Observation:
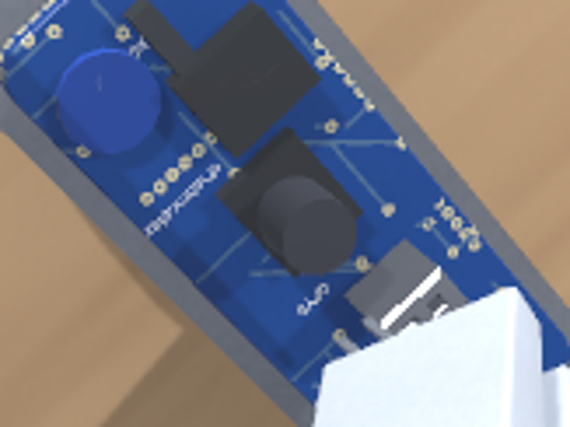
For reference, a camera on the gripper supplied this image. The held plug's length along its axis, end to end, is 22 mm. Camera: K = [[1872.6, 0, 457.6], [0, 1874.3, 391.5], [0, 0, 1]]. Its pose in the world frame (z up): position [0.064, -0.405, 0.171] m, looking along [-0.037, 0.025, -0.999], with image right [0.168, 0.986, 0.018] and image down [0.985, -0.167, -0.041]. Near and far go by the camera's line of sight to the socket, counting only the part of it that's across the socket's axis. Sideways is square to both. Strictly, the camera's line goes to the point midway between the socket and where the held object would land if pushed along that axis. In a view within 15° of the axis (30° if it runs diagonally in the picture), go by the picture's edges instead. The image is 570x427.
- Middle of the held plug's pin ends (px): [355, 331]
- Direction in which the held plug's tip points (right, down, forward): [-0.46, -0.37, 0.81]
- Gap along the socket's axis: 0.2 mm
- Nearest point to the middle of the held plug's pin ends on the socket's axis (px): [426, 316]
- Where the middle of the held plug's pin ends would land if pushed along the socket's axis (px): [354, 331]

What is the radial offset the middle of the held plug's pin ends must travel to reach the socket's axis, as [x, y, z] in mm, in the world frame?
[-0.4, 5.8, -2.1]

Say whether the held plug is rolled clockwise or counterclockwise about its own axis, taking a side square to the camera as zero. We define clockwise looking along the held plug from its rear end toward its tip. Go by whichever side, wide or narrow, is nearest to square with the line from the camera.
Clockwise

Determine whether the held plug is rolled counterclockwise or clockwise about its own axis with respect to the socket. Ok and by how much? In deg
Clockwise, 8°

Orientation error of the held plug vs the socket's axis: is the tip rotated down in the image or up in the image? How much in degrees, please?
Down, 3°

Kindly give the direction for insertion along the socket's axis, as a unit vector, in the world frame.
[-0.48, -0.33, -0.81]

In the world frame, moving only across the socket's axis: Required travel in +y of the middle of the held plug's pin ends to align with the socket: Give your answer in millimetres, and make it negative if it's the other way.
5.8

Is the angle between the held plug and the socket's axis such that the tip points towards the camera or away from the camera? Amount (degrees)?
Can't tell exactly from this view: somewhere between 7° towards and 21° away. A closer look or another angle would help.

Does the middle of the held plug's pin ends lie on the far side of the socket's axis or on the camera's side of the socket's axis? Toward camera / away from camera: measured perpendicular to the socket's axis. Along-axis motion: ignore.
Camera's side

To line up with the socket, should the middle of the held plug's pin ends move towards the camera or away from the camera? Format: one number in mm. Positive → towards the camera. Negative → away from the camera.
-4.0
